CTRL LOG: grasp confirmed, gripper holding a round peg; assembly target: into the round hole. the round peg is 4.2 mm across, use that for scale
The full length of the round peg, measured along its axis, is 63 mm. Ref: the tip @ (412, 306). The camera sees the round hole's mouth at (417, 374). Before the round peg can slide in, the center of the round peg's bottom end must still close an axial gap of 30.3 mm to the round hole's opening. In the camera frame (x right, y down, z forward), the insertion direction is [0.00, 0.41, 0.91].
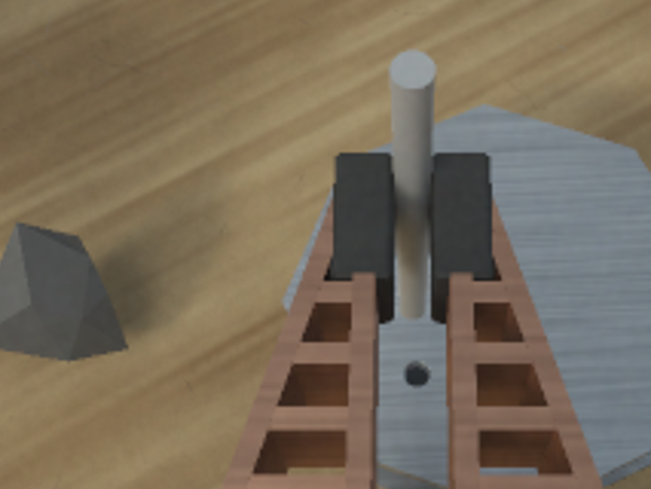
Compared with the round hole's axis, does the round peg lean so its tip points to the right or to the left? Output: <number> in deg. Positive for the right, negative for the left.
0
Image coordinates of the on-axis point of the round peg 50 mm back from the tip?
(412, 138)
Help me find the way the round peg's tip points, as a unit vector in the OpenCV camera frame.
[0.00, 0.40, 0.92]
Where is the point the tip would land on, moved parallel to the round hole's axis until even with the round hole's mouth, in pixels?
(412, 367)
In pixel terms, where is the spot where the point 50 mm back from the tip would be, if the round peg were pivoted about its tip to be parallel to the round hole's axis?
(412, 134)
